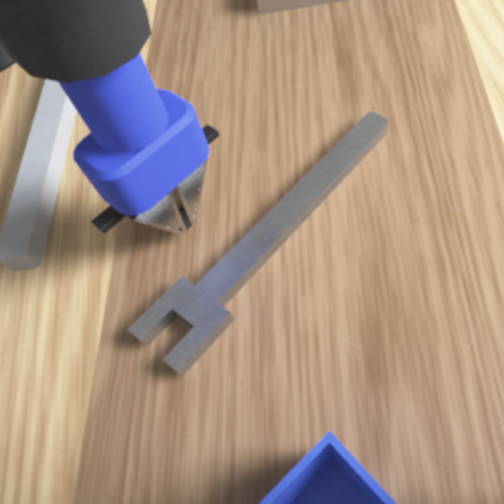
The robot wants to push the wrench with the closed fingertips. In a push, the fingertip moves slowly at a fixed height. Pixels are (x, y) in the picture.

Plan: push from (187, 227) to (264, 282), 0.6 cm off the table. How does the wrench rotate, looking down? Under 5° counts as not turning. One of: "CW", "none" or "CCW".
CCW
